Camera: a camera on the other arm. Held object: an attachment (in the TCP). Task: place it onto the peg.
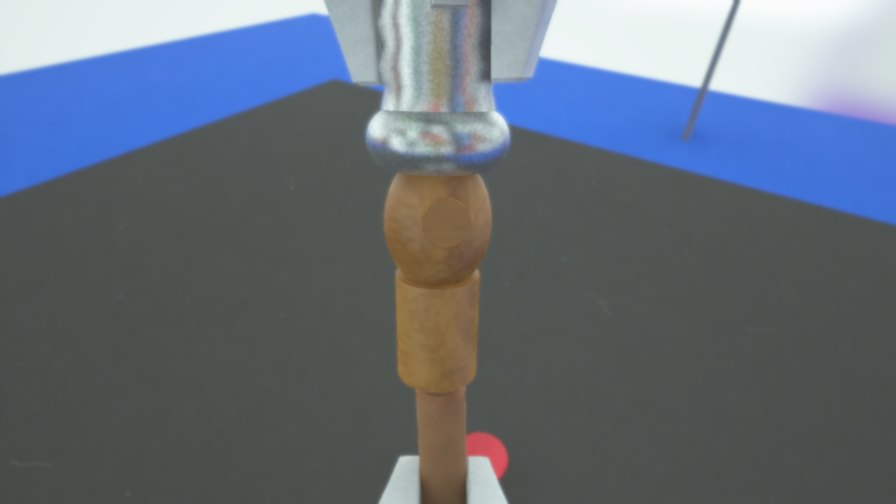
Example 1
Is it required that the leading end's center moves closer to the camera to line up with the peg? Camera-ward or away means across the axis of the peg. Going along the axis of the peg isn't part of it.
no

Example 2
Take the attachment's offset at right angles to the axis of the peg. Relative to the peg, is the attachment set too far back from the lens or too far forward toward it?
Too far forward toward the lens, 1 mm.

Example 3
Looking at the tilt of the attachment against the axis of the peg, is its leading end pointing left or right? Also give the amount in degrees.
2 degrees left
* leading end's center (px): x=437, y=369
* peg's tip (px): x=440, y=384
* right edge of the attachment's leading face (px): x=475, y=369
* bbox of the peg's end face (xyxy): [420, 372, 460, 396]
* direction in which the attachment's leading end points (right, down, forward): [-0.01, 0.94, 0.33]
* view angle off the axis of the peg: 54 degrees
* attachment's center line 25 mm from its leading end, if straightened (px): x=433, y=269
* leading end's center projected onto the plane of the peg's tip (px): x=437, y=388
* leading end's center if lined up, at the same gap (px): x=439, y=366
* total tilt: 2 degrees
